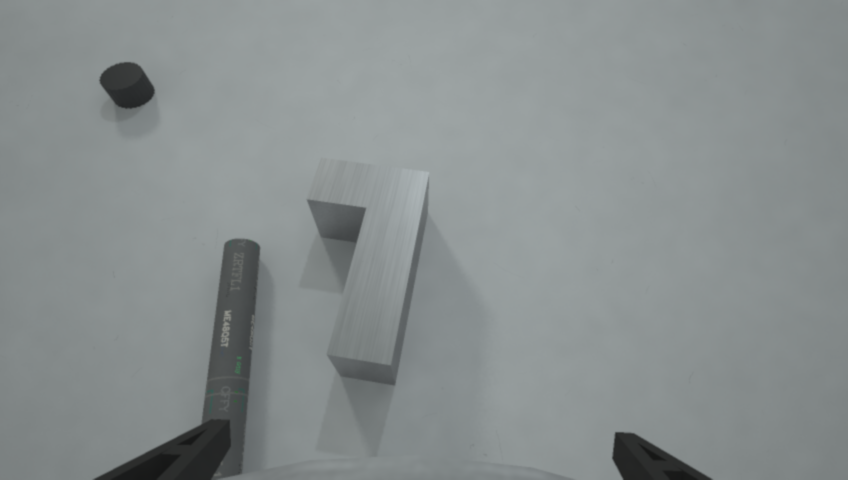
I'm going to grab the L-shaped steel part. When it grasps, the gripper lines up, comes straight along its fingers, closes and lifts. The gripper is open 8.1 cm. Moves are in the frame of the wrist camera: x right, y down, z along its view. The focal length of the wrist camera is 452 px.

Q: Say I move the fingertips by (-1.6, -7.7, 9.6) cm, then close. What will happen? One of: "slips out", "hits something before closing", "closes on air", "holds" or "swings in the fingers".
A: closes on air
